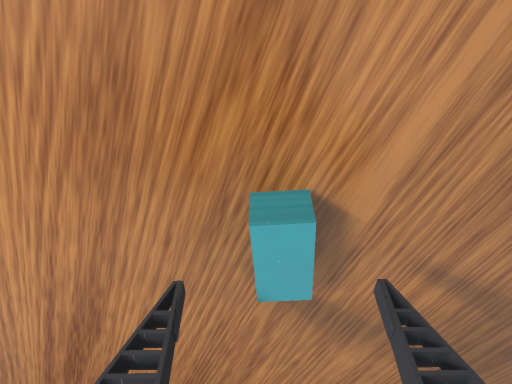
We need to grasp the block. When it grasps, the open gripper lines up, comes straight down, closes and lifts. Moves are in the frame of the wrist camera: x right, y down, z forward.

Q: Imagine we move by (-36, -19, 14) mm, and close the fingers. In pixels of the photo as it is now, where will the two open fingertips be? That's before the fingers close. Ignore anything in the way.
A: (108, 235) and (282, 233)

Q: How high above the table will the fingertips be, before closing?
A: 5 mm

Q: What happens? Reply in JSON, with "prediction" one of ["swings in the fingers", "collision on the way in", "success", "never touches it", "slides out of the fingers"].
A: {"prediction": "collision on the way in"}

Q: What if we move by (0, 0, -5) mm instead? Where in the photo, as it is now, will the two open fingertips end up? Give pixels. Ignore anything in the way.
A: (181, 290) and (379, 288)

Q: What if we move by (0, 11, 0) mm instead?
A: (184, 314) and (375, 312)

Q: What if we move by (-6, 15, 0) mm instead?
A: (169, 323) and (359, 321)

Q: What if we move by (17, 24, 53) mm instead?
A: (234, 304) and (372, 303)
